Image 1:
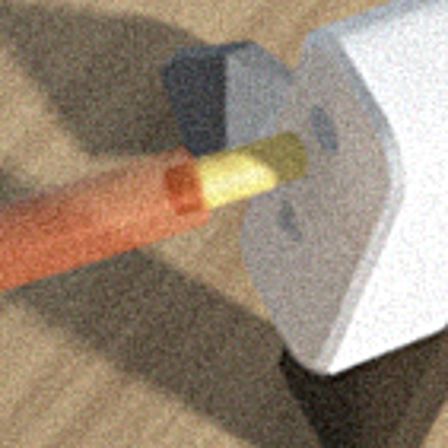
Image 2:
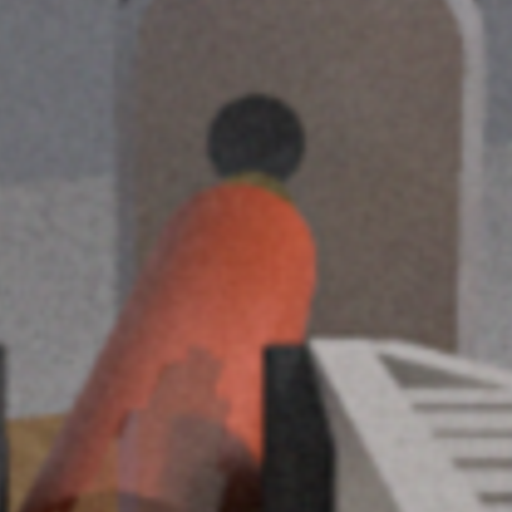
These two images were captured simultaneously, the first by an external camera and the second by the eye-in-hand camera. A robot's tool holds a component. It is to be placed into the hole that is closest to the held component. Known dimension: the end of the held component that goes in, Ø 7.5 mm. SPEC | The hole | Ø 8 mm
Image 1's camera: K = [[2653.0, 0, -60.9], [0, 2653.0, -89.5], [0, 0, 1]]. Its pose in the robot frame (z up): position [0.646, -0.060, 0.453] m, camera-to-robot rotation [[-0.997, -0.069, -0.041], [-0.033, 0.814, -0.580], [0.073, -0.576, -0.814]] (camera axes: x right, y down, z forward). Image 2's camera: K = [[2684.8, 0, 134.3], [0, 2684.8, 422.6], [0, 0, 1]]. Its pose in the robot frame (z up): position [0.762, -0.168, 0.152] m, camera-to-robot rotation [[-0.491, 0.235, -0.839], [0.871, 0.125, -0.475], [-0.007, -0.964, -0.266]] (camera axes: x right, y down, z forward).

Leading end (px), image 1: [297, 153]
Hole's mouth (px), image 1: [324, 129]
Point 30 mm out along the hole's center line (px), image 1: [146, 195]
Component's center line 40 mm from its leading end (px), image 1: [54, 230]
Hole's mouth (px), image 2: [256, 143]
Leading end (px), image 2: [251, 217]
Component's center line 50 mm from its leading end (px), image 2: [197, 372]
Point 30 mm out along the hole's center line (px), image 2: [250, 213]
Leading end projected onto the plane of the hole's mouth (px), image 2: [251, 210]
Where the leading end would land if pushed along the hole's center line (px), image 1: [315, 146]
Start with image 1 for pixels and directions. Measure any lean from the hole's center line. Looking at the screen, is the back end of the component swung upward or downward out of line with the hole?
upward
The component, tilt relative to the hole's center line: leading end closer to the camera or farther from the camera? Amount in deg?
Closer, 1°
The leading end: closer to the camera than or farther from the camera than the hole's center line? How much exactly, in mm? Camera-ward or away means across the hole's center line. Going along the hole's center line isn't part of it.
Farther, 5.2 mm
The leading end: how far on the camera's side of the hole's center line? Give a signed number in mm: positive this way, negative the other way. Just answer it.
-5.2
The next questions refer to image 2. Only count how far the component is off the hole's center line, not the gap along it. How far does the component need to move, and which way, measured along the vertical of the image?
5.5 mm toward the top
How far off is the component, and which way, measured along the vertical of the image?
5.5 mm toward the bottom
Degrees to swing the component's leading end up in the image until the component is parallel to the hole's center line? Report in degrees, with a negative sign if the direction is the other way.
0
